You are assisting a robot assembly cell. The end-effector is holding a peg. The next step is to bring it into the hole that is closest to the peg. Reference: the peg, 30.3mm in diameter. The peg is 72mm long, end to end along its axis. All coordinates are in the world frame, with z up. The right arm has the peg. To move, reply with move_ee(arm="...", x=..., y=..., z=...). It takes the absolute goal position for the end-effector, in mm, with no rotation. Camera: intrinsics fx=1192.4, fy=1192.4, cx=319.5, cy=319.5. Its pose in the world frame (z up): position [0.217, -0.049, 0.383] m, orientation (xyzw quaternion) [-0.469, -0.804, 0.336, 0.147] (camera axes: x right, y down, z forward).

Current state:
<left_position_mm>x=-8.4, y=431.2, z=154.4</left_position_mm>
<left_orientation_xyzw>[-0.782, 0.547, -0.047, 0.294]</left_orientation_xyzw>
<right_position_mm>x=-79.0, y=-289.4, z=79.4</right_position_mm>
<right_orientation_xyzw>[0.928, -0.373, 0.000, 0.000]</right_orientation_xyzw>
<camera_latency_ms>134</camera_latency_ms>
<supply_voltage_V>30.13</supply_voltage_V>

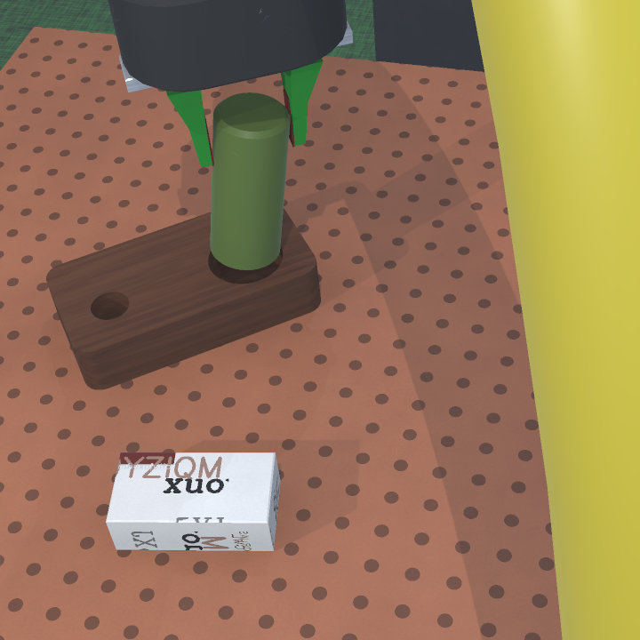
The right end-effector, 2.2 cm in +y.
move_ee(arm="right", x=-79.0, y=-267.4, z=79.4)
